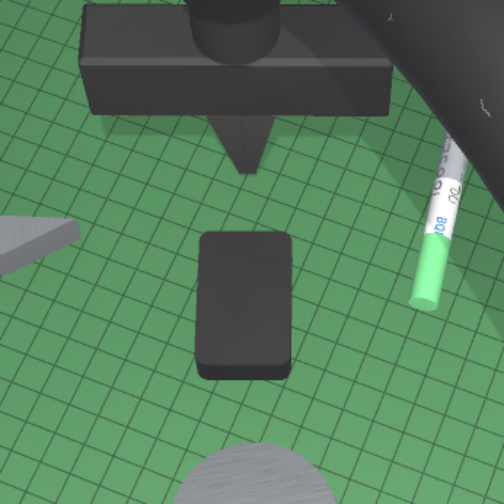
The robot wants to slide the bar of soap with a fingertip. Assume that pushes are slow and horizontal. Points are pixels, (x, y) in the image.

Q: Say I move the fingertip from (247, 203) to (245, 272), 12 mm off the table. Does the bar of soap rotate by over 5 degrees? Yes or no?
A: No
